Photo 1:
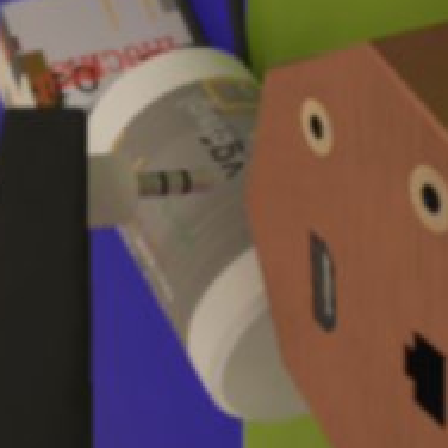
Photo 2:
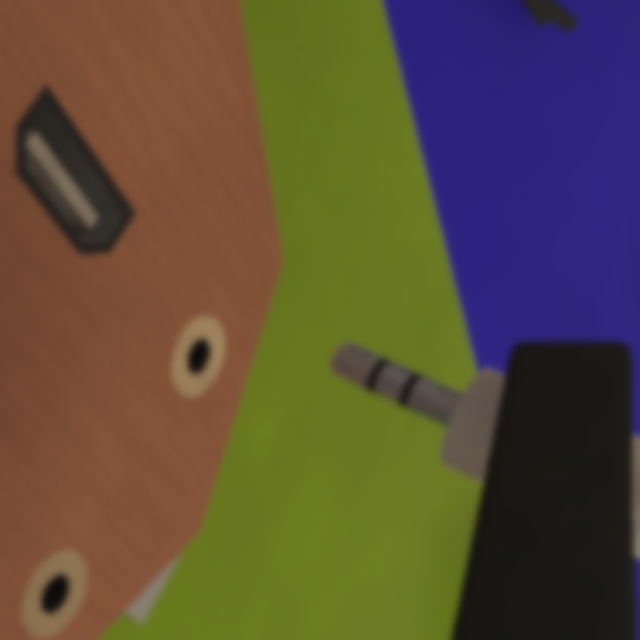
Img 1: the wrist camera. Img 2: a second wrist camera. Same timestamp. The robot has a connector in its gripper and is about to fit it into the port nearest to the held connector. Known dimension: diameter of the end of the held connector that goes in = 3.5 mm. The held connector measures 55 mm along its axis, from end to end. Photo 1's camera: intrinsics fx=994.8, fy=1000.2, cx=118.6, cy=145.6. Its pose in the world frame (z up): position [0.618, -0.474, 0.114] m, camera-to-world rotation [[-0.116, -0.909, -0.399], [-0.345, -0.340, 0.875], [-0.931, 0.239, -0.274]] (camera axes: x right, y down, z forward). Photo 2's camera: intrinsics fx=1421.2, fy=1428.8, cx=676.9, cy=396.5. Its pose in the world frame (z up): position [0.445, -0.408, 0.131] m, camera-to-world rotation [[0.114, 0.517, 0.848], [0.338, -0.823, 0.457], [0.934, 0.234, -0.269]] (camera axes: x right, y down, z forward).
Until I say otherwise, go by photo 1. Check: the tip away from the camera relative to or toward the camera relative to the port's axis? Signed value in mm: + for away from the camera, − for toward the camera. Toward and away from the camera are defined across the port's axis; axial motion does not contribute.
3.6
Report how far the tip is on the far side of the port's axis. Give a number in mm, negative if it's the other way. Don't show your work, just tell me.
3.6
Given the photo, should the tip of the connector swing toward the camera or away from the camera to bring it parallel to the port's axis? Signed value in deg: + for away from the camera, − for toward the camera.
-10
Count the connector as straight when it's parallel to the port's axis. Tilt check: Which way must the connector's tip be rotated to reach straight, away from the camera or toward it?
The tip must be rotated 10° toward the camera.
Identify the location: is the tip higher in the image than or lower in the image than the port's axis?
lower
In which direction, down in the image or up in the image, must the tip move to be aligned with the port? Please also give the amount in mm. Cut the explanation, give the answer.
up, 3.3 mm
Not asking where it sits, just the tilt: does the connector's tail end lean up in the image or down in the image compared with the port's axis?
up
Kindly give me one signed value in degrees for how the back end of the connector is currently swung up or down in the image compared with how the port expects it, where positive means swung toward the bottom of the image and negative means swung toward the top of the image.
-9°
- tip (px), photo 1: (209, 179)
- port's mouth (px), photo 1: (316, 127)
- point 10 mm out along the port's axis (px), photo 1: (255, 143)
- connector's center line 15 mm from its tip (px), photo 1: (116, 188)
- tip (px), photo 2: (336, 355)
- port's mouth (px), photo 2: (198, 356)
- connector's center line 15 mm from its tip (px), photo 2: (475, 420)
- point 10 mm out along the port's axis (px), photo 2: (283, 379)
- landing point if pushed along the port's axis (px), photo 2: (188, 317)
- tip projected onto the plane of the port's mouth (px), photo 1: (311, 151)
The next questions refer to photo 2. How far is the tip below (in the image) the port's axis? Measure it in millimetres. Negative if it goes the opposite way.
-3.5
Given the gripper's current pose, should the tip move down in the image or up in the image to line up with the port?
down
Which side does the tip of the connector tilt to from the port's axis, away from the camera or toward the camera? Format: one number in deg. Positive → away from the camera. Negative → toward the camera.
-9
